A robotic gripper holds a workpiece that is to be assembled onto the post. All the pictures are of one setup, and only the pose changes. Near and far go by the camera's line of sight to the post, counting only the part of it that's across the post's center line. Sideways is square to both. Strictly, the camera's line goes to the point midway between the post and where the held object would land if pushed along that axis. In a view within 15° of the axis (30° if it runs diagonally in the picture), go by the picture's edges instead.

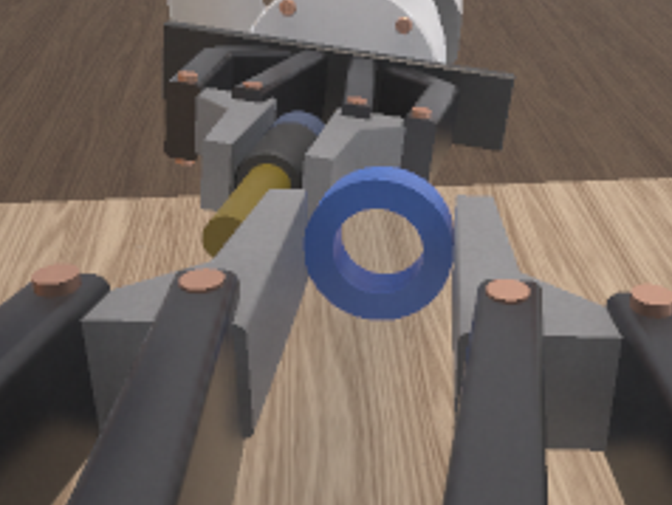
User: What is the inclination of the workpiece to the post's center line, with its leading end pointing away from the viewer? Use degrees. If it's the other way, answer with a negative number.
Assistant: 3
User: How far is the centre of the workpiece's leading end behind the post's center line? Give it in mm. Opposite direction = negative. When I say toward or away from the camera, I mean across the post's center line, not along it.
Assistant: -16.9
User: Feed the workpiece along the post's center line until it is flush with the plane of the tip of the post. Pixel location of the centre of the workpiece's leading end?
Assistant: (389, 215)

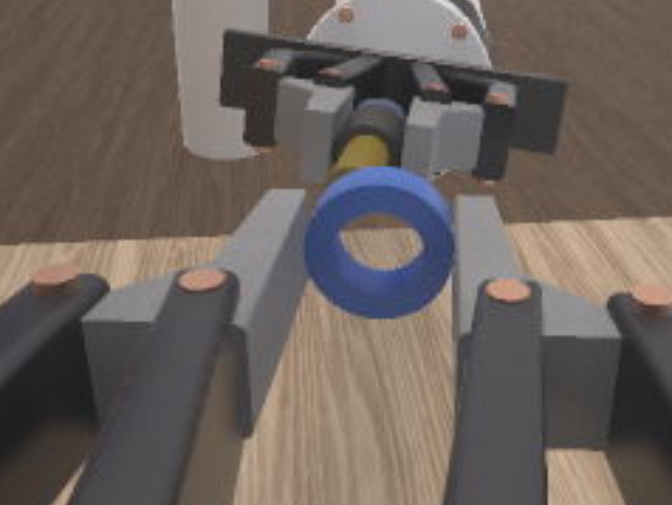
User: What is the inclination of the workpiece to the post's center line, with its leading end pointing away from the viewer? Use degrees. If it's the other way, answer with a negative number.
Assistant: -6
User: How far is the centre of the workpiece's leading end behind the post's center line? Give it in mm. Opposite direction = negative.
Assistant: 0.8
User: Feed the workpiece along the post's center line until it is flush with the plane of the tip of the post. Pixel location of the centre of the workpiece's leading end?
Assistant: (388, 210)

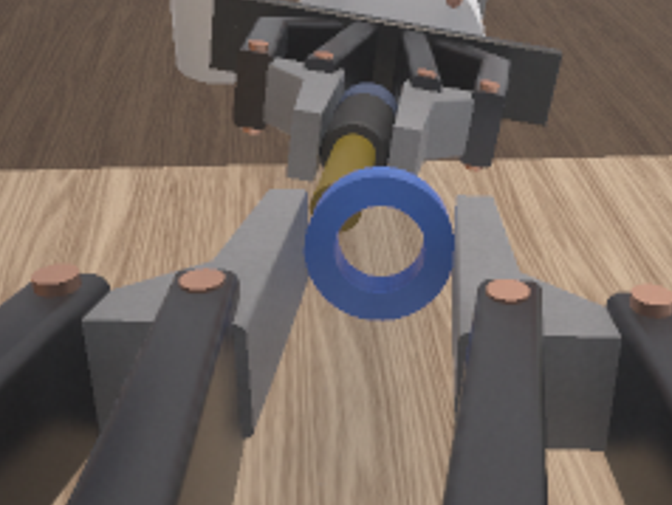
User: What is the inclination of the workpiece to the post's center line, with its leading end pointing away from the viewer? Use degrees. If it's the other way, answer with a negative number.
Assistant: 10
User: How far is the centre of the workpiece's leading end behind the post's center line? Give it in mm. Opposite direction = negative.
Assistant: -3.5
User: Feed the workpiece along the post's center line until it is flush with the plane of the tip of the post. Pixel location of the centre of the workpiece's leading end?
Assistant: (387, 202)

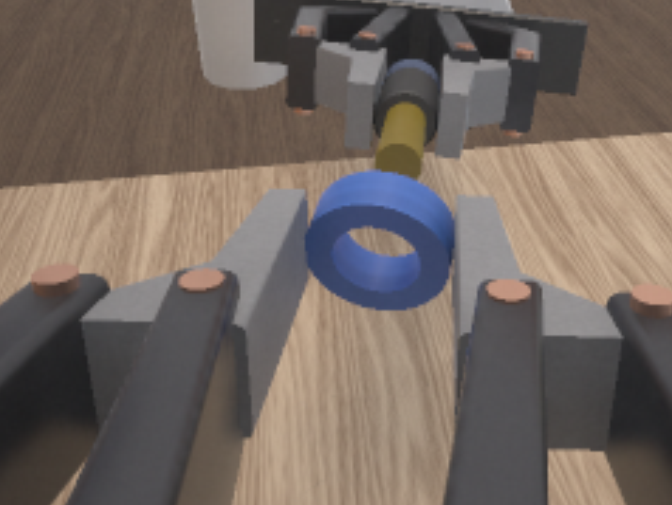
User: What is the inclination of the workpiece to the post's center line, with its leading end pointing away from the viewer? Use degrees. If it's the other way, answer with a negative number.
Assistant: -19
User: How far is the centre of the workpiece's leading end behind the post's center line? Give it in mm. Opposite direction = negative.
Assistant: -0.1
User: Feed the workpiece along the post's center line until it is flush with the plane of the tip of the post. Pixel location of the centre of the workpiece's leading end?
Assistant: (397, 165)

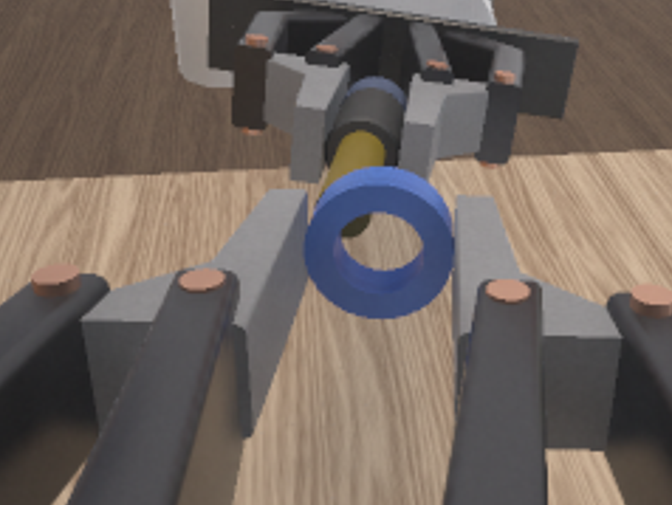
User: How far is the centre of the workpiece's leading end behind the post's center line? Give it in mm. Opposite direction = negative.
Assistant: 0.8
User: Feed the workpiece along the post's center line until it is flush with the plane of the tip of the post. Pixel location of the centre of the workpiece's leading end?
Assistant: (383, 227)
